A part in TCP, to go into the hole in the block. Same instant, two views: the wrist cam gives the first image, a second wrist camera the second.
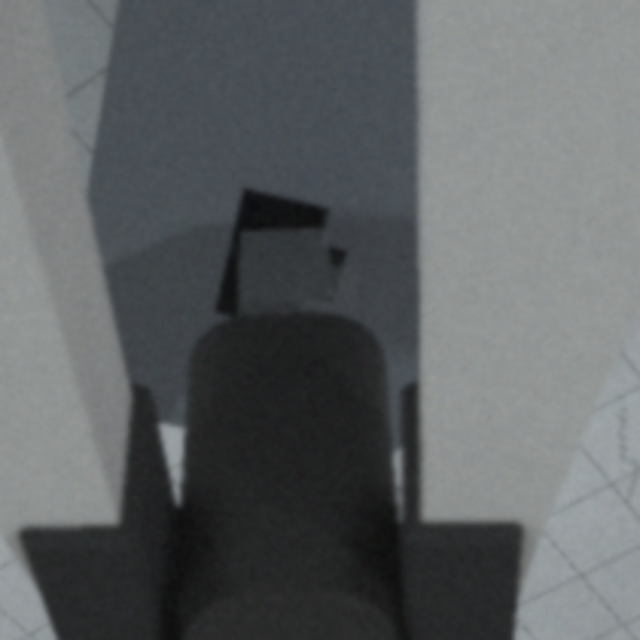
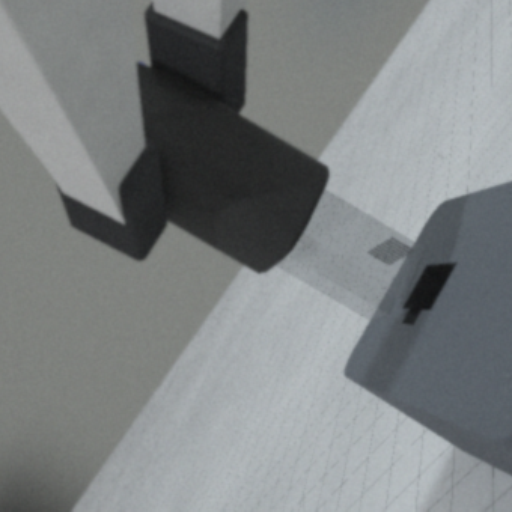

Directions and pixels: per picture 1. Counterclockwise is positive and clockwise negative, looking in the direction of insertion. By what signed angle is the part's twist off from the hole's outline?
+16°

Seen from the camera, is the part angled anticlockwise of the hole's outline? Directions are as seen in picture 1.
Yes

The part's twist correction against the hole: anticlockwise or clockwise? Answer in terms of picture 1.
The twist correction is clockwise.

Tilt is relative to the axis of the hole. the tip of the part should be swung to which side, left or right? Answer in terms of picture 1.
right

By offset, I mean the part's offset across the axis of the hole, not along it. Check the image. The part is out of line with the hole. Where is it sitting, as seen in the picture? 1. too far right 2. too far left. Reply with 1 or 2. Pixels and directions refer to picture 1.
1

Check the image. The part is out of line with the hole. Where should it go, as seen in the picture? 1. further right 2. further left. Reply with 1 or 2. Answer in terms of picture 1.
2

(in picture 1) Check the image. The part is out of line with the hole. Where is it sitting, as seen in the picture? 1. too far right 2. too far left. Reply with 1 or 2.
1

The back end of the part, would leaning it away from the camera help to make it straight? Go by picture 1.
Yes

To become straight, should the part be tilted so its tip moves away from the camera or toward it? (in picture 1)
It should be tilted so its tip moves toward the camera.

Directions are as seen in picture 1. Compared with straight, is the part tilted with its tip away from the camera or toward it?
It's tilted with its tip away from the camera.
